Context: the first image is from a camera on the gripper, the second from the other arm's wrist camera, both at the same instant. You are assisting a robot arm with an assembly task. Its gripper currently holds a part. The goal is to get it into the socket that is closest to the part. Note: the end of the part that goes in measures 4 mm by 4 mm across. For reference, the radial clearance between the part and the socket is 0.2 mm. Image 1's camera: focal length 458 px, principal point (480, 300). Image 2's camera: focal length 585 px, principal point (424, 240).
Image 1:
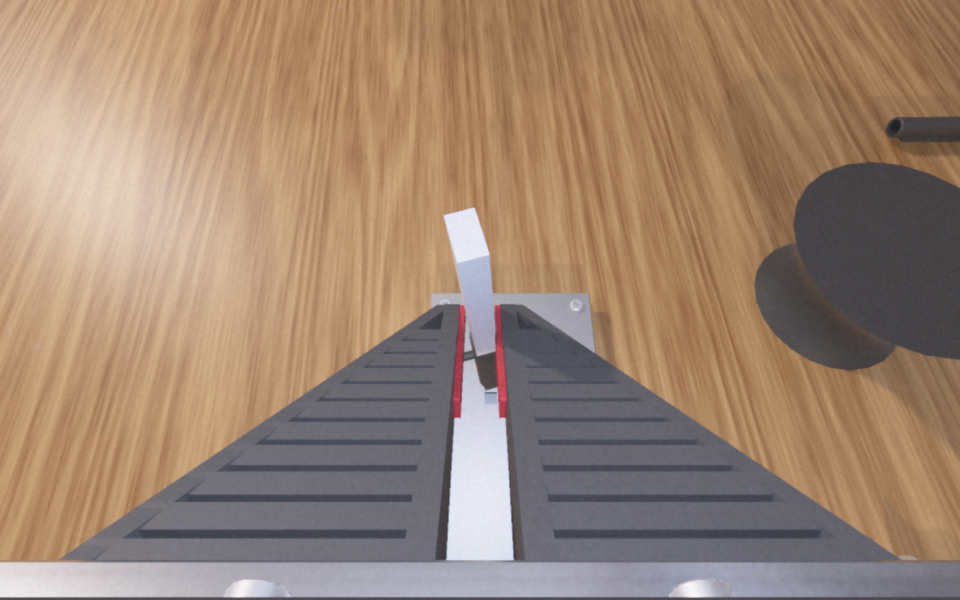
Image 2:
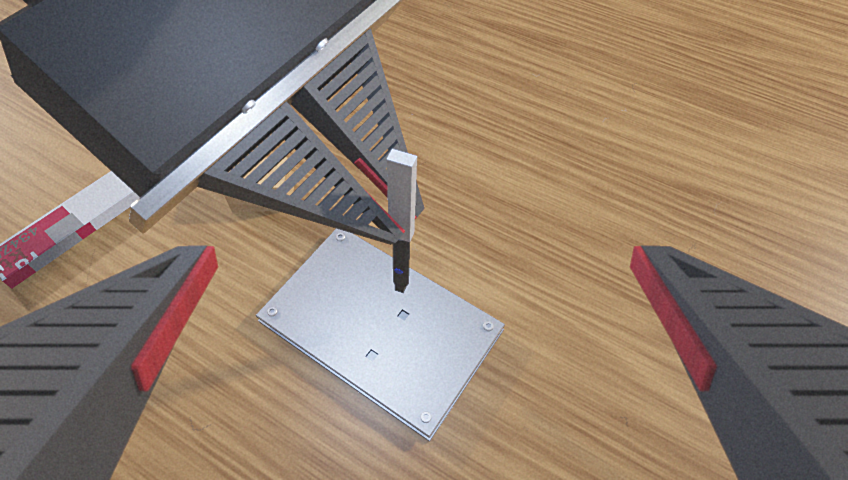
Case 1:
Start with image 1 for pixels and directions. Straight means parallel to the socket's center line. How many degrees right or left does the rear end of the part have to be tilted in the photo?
4° right.
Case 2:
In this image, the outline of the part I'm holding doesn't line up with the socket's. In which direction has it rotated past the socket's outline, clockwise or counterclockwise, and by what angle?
Counterclockwise, 15°.
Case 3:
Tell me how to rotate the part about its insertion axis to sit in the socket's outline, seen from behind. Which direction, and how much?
Clockwise, 15 degrees
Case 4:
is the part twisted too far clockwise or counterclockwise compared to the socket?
counterclockwise
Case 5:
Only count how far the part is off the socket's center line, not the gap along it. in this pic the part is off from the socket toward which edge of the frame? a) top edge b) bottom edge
b
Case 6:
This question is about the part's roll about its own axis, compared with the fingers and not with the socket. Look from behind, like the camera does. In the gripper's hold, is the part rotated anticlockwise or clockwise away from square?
It's rotated anticlockwise by 15 degrees.
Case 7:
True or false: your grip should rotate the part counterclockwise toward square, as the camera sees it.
False
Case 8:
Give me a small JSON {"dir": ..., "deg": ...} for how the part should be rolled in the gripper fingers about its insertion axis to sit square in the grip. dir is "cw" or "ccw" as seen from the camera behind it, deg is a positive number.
{"dir": "cw", "deg": 15}
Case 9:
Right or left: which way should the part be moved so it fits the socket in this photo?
right
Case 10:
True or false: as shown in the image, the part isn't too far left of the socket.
False
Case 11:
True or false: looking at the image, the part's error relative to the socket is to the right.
False
